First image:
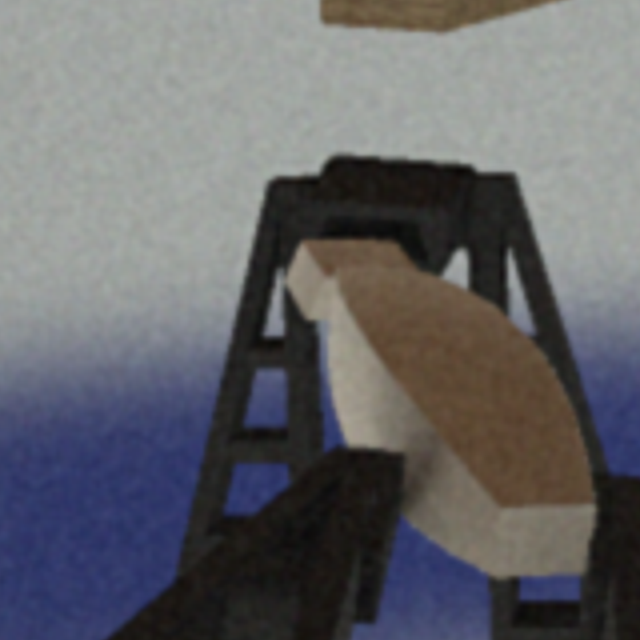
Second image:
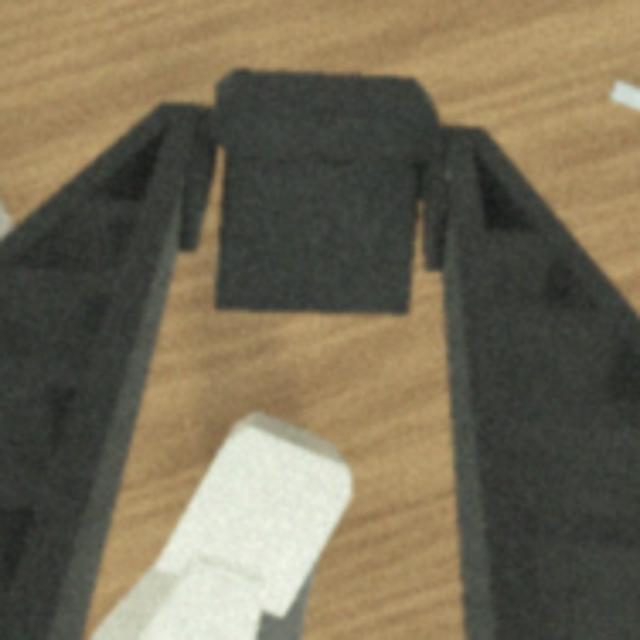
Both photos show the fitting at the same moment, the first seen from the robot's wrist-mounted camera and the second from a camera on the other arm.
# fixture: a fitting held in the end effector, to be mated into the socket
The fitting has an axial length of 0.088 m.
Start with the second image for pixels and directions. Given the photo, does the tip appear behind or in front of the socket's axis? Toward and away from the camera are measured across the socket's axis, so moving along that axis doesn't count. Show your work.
The second image: tip at (297, 437), socket at (310, 294)
The first image: tip at (343, 256), socket at (371, 238)
Let g be the gap along the axis, d the offset away from the second image's camera, and s the offset to the right in the second image
s ≈ -0.2 mm
In the second image it looks 15.7 mm out along the axis: 0.91 g - 0.4 d = 15.7
In the first image it looks -1.6 mm across the axis (right is positive): -0.63 d - 0.78 s = -1.6
Solving: g = 18.5 mm, d = 2.8 mm
Final answer: behind

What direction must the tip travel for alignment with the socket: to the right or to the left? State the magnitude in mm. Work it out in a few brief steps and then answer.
Tip at (297, 437), socket at (310, 294)
Gap along the axis ≈ 18.4 mm
Pushed straight in, it lands at (309, 283)
Its miss has a component of 2.2 px to the left
Scale that way ≈ 8.93 px/mm
Offset = 2.2 / 8.93 = 0.2 mm
Final answer: right, 0.2 mm
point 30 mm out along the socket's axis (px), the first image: (322, 303)
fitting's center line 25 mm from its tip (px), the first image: (385, 315)
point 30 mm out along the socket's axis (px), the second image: (290, 546)
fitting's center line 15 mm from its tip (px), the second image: (234, 548)
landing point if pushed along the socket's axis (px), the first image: (372, 219)
